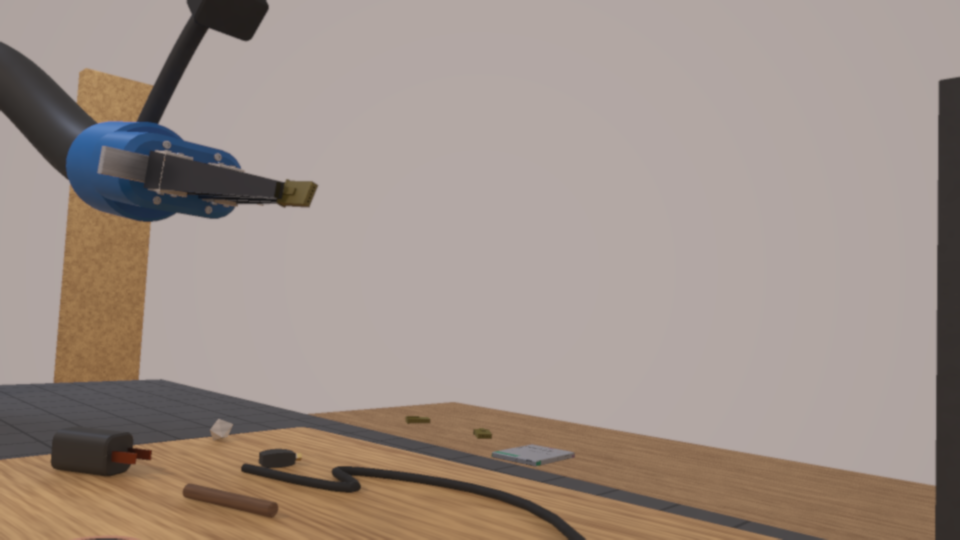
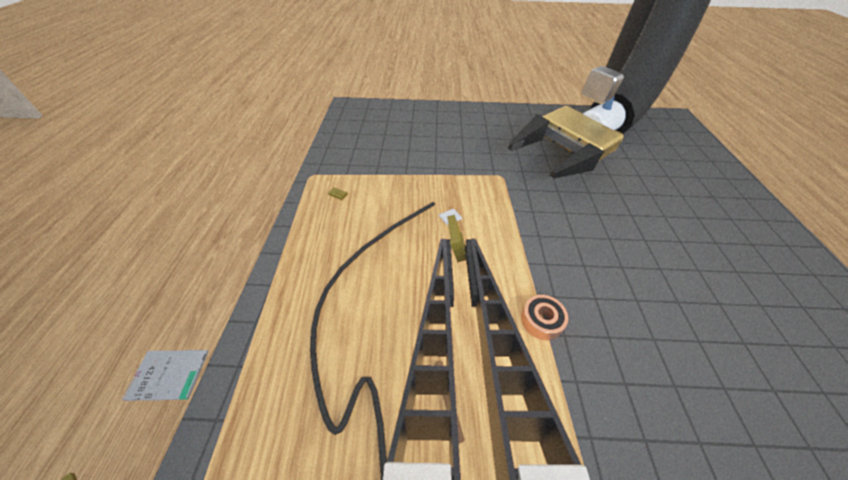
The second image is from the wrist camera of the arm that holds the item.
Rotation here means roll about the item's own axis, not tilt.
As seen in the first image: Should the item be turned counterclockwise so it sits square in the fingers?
yes
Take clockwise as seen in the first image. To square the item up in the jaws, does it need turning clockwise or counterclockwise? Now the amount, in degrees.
17° counterclockwise
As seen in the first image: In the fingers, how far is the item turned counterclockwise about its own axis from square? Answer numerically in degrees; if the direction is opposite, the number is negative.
-17
